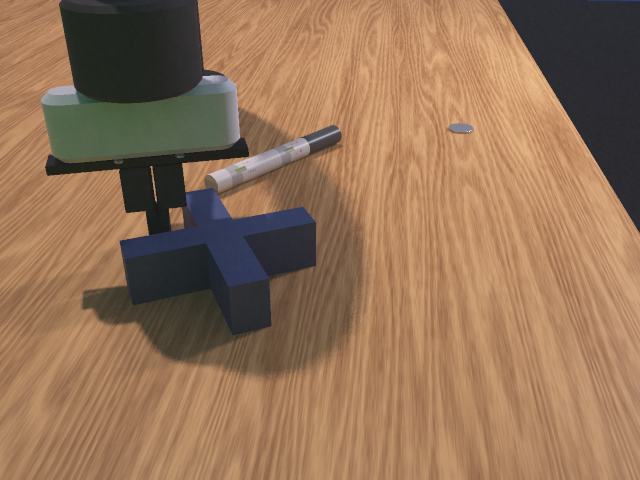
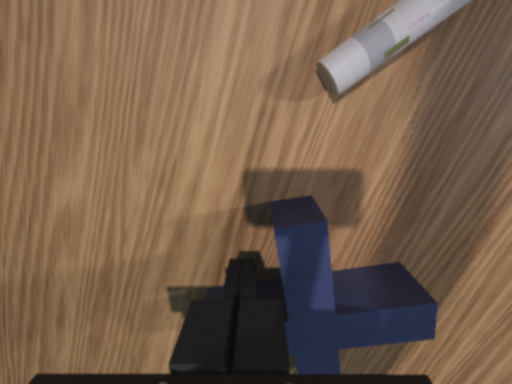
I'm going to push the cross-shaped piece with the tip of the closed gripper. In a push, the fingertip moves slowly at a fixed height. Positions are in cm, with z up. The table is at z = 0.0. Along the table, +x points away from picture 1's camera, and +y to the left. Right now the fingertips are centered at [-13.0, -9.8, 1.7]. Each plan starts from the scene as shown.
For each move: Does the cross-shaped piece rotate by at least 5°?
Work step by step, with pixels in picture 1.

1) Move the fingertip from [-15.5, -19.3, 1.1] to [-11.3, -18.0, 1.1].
Center of mass: [221, 253]
Path: [314, 268] to [294, 234]
Looking along the push, its line passes 5.0 cm right of the center of mass.
Pushing on the right turns it counterclockwise.
Answer: Yes.

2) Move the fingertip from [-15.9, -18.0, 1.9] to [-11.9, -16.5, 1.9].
Center of mass: [221, 253]
Path: [292, 261] to [269, 228]
Looking along the push, its line passes 3.5 cm right of the center of mass.
Pushing on the right turns it counterclockwise.
Answer: Yes.

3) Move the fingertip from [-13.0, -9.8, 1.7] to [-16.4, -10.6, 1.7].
Center of mass: [221, 253]
Path: [161, 239] to [163, 268]
Looking along the push, its line passes 3.5 cm right of the center of mass.
Pushing on the right turns it counterclockwise.
Answer: Yes.

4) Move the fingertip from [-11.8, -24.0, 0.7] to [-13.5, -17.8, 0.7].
Center of mass: [221, 253]
Path: [388, 244] to [289, 258]
Looking along the push, its line passes 0.1 cm left of the center of mass.
That leaves almost no lever to turn it.
Answer: No.

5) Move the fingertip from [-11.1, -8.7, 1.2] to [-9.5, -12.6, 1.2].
Center of mass: [221, 253]
Path: [150, 232] to [214, 221]
Looking along the push, its line passes 5.0 cm left of the center of mass.
Pushing on the left turns it clockwise.
Answer: Yes.
